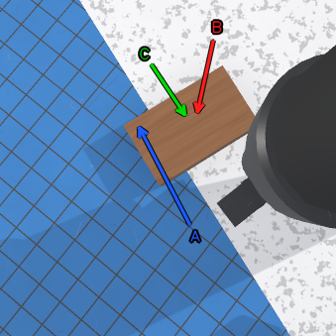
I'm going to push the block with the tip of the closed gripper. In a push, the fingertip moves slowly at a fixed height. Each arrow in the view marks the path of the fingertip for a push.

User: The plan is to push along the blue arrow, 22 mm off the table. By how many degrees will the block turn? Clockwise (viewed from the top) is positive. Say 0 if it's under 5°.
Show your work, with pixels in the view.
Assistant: The push goes from (189, 224) to (139, 128).
In the view, it goes mostly up.
The center of mass is at (192, 126).
The push's line passes left of the center of mass.
Pushing up, left of the center of mass, turns it clockwise.
Answer: 43
